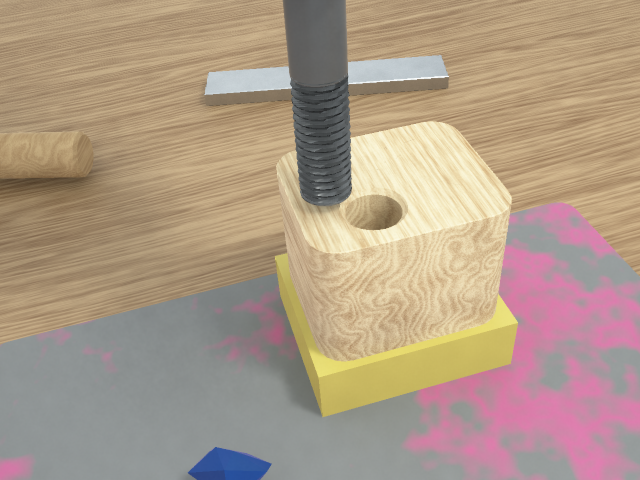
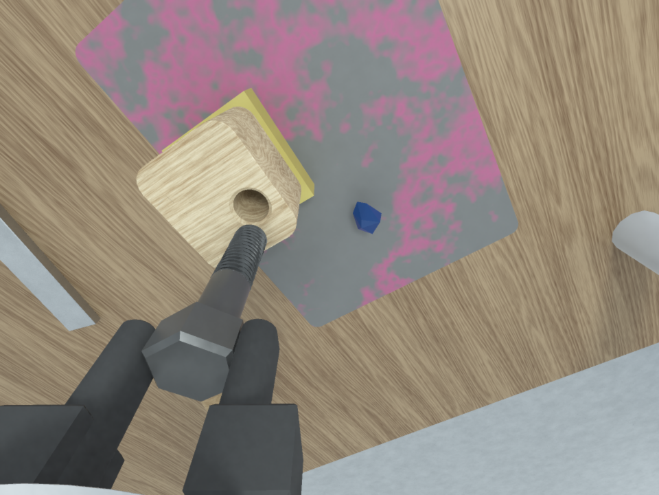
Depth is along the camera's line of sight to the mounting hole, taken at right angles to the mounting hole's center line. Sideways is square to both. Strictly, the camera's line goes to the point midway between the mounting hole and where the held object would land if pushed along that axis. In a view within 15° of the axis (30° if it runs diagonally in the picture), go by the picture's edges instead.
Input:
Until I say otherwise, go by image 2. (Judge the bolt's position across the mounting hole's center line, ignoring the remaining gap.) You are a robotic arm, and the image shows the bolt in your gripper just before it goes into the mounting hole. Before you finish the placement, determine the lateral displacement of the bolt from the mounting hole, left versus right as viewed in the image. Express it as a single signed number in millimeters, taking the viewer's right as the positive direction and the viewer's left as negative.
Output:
+7.4 mm
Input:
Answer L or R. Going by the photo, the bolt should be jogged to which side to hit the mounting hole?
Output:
L
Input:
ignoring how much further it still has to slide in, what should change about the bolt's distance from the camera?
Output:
make it closer
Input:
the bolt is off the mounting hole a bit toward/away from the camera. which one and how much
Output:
away, 16.7 mm
